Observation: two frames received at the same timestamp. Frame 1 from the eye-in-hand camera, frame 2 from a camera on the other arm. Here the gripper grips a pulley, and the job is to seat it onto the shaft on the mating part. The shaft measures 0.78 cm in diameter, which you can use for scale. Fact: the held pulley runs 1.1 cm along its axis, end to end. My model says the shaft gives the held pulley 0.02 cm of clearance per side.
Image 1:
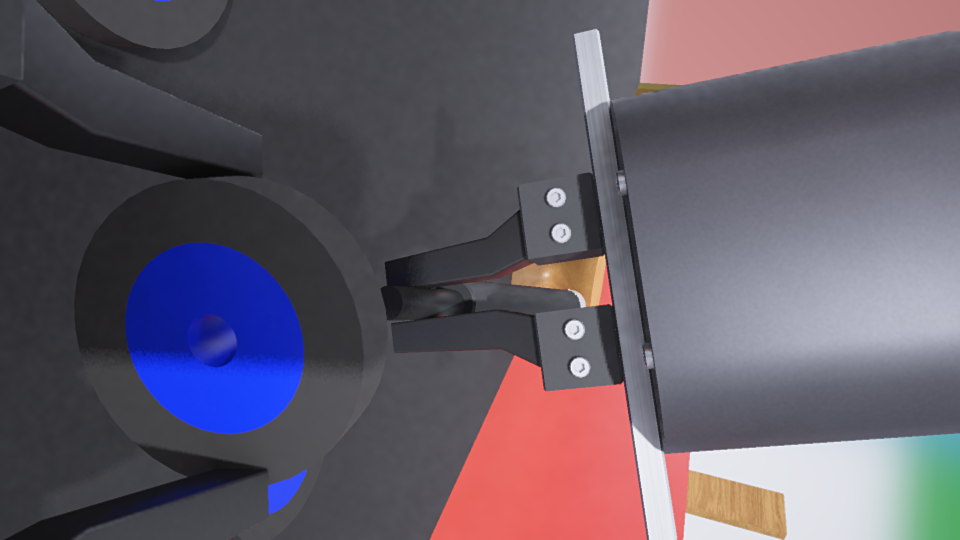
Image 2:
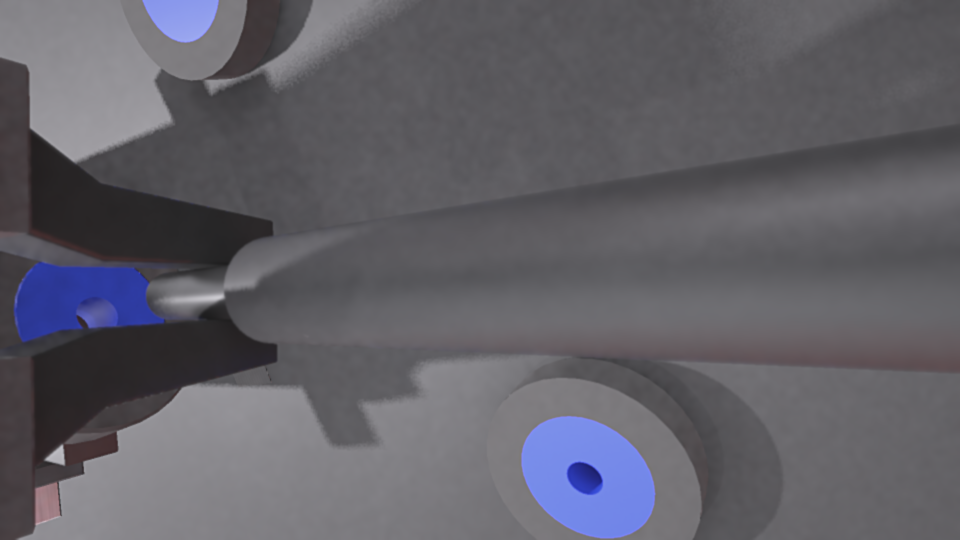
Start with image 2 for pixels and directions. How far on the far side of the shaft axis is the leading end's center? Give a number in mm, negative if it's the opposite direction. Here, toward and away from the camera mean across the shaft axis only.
1.4
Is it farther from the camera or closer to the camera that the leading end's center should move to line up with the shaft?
closer
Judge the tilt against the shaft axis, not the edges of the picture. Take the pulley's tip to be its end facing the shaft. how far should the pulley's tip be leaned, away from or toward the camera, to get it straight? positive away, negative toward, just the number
-12°
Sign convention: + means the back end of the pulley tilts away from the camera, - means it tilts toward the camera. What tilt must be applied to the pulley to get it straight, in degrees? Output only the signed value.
+12
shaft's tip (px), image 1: (387, 303)
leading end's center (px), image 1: (252, 321)
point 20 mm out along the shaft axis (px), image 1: (327, 302)
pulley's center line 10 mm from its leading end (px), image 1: (214, 339)
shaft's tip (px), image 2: (171, 295)
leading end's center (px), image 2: (97, 315)
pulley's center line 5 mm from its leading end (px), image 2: (84, 323)
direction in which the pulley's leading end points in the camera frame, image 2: [0.84, -0.34, -0.42]
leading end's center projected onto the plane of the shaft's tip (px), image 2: (180, 314)
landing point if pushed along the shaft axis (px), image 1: (383, 318)
